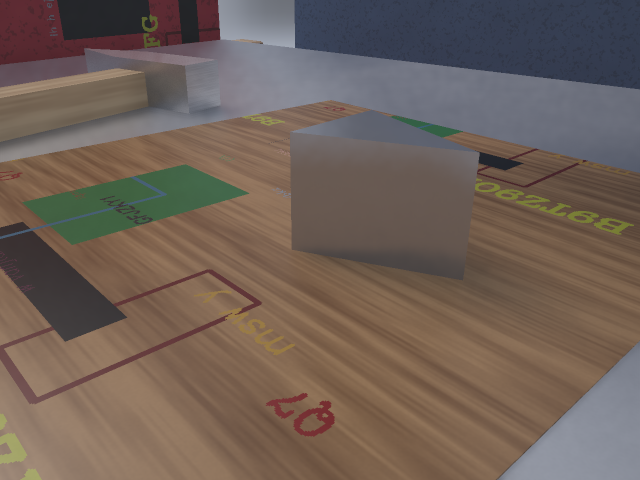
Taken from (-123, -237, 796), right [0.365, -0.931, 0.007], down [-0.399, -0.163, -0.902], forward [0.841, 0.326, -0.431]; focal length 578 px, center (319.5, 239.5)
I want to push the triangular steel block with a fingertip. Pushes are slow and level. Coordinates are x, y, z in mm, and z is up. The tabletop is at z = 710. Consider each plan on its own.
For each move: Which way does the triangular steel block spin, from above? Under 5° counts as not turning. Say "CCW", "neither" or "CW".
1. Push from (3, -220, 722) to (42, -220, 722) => CCW
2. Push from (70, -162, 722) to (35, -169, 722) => CCW
